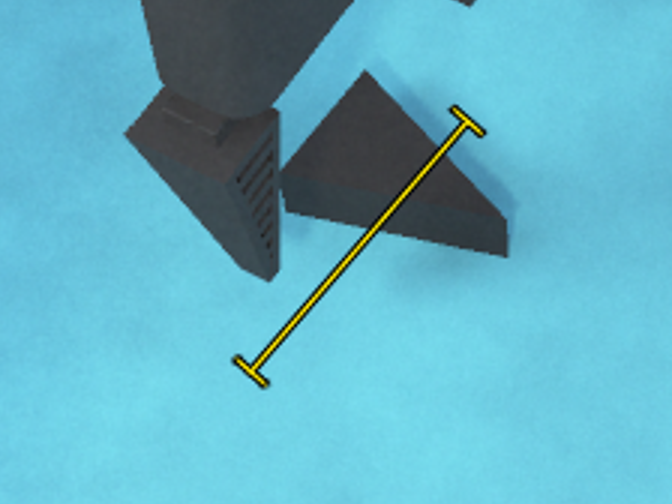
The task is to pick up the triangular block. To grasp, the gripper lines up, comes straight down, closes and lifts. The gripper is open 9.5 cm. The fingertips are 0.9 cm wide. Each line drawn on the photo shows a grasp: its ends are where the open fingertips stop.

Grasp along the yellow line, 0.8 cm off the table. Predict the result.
It's held firmly, and lifts cleanly.
